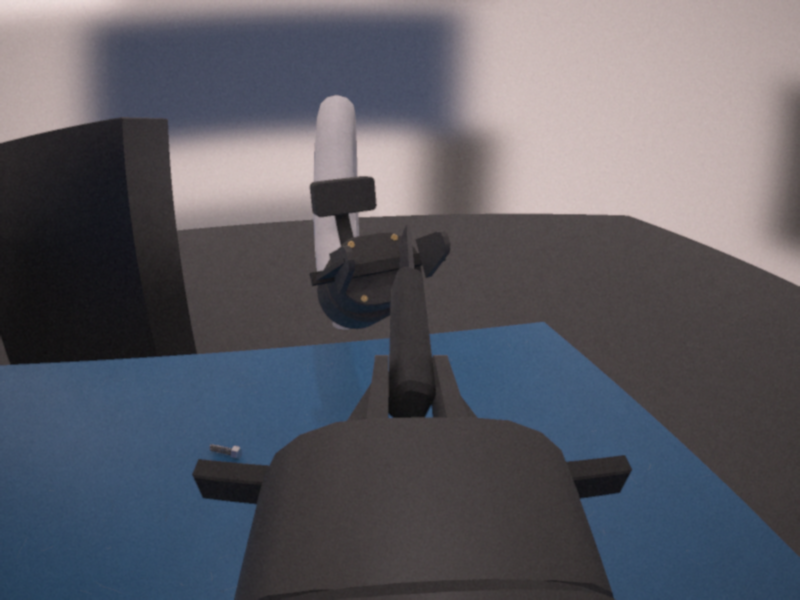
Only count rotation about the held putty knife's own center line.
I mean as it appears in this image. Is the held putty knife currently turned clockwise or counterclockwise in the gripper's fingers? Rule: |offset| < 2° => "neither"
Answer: Clockwise

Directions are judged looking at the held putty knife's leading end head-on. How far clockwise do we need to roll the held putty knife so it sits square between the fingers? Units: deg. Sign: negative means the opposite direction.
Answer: 18
